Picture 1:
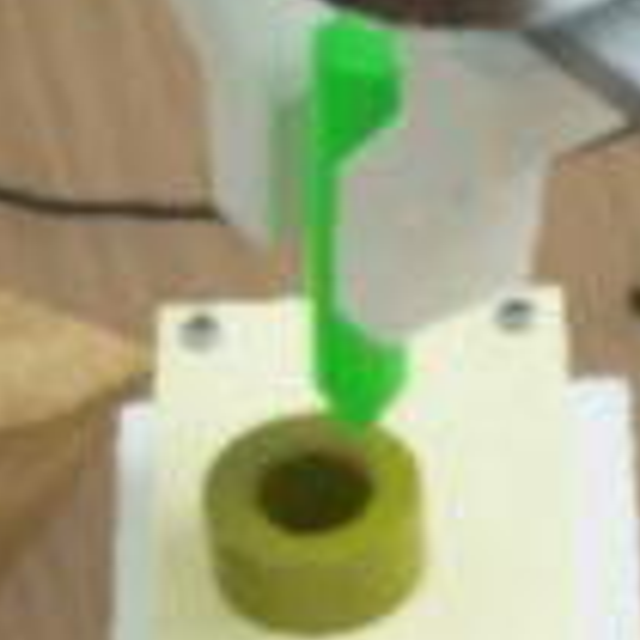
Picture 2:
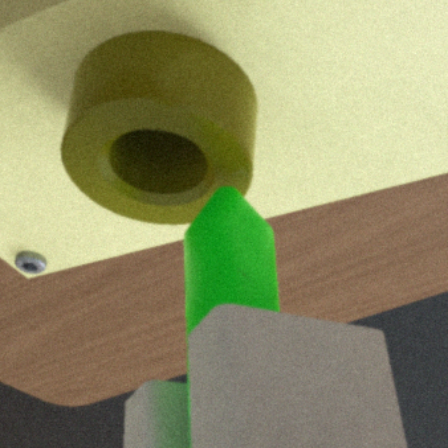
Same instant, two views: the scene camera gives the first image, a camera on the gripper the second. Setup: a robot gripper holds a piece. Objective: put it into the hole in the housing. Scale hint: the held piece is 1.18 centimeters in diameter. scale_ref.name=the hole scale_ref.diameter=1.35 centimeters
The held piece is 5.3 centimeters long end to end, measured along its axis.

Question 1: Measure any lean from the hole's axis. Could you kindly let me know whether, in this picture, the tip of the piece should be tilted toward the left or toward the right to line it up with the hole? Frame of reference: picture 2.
The tip should be tilted toward the right.

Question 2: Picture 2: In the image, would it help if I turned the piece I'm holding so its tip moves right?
Yes

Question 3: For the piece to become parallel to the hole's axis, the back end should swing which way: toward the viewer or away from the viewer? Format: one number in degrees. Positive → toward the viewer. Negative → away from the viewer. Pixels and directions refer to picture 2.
+2

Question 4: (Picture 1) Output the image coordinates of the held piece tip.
(358, 423)

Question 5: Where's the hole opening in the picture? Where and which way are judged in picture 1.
(311, 486)

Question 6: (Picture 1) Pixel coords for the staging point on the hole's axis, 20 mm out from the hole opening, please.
(295, 361)

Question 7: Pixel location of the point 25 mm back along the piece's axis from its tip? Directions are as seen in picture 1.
(362, 252)

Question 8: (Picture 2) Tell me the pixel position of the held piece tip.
(226, 192)

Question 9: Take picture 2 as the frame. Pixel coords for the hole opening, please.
(157, 169)

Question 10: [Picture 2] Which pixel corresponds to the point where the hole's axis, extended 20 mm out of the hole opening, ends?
(140, 296)

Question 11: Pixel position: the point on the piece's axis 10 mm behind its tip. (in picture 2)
(229, 256)

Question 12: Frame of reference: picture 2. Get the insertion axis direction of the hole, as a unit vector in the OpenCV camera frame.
[0.05, -0.89, 0.46]

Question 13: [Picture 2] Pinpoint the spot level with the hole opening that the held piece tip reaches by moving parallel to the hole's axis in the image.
(227, 180)

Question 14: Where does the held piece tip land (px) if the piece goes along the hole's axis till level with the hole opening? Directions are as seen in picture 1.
(360, 436)

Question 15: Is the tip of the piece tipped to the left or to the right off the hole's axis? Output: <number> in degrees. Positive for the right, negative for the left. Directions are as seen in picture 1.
-6

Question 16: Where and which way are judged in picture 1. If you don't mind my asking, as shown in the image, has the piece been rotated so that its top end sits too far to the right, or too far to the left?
Its top end sits 6° too far to the right.
